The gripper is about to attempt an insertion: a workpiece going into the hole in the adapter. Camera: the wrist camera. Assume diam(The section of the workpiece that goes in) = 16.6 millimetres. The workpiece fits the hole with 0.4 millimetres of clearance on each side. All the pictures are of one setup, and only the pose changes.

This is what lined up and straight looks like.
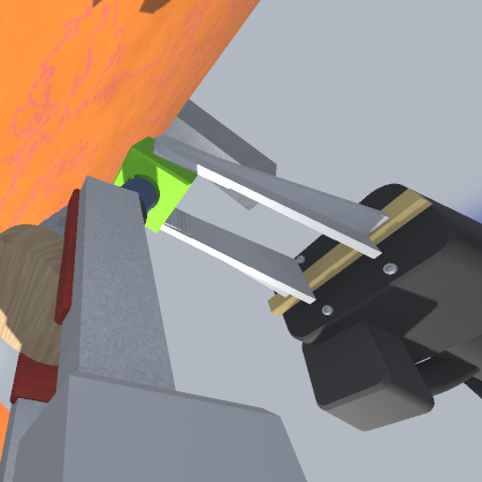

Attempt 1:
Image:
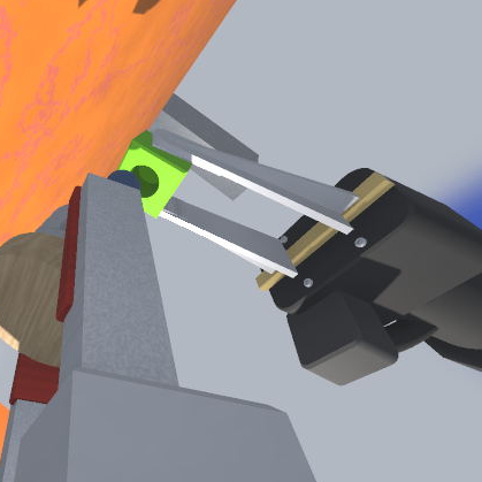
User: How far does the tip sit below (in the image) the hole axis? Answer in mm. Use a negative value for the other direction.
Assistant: -3.5
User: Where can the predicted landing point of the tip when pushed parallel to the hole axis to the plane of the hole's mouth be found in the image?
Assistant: (135, 174)

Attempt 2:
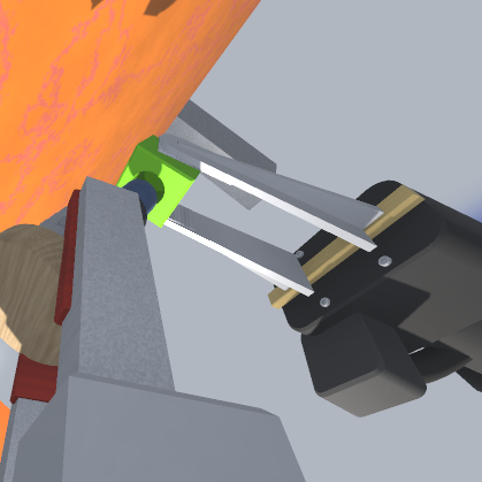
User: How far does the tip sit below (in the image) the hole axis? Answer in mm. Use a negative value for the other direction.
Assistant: +0.1
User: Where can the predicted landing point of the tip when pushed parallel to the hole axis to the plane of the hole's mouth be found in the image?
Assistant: (147, 189)
